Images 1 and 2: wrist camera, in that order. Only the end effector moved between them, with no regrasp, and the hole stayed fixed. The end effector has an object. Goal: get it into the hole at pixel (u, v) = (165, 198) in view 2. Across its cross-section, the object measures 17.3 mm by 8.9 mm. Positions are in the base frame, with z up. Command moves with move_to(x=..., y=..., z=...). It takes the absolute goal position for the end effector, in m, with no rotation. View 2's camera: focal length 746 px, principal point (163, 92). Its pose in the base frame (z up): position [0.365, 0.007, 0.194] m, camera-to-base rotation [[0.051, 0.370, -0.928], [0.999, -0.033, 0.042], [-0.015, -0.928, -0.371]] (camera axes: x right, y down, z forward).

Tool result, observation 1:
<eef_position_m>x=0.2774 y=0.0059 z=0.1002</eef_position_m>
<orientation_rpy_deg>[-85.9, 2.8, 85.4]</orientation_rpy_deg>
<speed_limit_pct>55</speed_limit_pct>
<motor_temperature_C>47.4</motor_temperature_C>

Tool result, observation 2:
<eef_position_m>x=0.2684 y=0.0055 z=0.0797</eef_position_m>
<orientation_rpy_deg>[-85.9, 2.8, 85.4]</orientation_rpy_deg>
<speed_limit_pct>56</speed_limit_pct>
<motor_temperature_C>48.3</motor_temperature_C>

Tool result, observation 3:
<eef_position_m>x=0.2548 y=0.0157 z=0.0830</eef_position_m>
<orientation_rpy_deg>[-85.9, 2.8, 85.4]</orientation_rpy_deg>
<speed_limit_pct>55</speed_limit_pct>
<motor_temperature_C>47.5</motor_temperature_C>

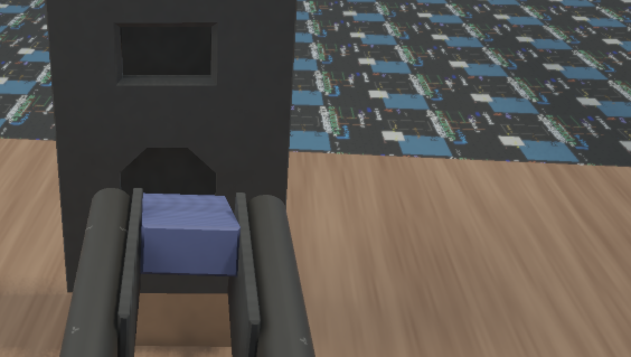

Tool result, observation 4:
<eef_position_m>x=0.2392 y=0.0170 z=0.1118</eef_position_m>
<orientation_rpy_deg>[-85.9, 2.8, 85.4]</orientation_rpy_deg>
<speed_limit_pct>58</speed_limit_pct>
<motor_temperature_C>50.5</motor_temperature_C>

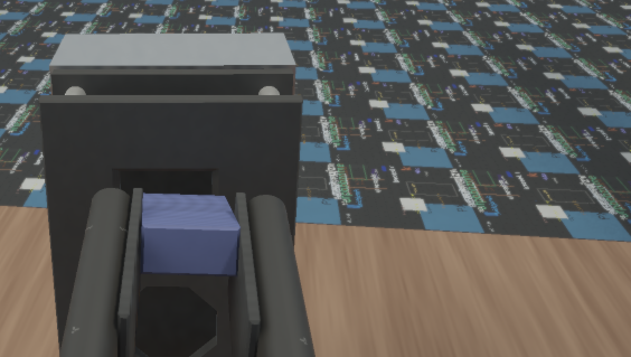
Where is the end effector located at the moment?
x=0.2392 y=0.0170 z=0.1118
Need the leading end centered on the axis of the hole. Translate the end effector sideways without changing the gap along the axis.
move_to(x=0.2389, y=0.0131, z=0.1106)
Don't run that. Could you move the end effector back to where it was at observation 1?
move_to(x=0.2774, y=0.0059, z=0.1002)
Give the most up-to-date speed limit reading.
58%
